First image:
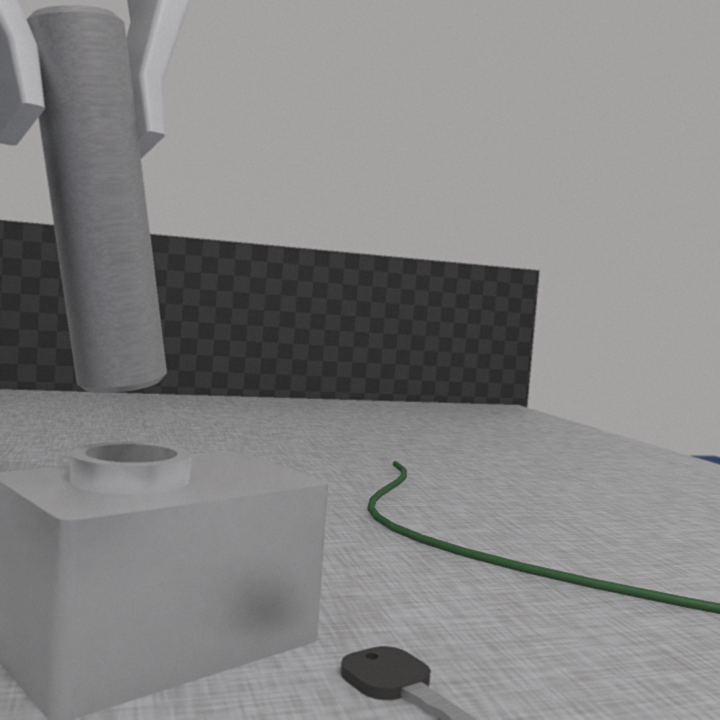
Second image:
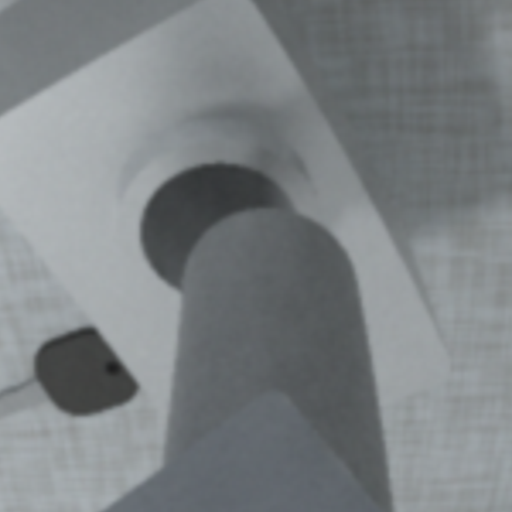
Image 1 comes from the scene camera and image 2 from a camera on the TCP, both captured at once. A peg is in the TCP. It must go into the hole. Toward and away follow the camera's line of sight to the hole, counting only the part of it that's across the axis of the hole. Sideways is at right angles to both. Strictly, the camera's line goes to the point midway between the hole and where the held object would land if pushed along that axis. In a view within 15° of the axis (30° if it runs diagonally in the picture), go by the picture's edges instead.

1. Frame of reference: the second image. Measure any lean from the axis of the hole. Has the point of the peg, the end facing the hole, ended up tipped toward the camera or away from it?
Away from it

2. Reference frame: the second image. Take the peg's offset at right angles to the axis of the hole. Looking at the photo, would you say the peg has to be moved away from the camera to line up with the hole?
Yes

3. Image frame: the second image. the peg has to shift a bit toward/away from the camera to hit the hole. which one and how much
away, 2.7 mm

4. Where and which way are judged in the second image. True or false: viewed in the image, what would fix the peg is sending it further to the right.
False

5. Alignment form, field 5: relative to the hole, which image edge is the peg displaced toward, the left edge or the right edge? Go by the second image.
Right edge

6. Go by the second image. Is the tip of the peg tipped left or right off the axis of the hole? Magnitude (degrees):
right, 3.8°

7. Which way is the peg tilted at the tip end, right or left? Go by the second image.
Right
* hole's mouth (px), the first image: x=132, y=452
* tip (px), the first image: x=123, y=383
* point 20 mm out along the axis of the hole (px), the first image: x=135, y=384
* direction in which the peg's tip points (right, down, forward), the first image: [0.07, 0.98, 0.20]
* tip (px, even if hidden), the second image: x=270, y=286
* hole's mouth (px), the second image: x=220, y=234
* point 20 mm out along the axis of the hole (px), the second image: x=231, y=310
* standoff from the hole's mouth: 19.2 mm
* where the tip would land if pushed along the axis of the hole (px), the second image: x=256, y=214
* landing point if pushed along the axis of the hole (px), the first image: x=120, y=448

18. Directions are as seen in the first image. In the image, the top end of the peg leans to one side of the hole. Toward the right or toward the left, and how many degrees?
Toward the left, 9.7°

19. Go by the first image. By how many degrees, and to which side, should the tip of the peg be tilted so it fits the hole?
9.7° to the left
